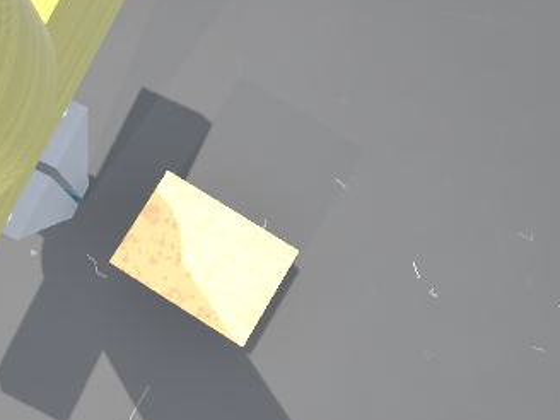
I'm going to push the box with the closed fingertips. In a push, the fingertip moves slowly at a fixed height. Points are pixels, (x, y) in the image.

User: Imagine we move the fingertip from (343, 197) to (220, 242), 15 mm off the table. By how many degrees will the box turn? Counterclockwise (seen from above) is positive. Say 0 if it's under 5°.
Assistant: 0
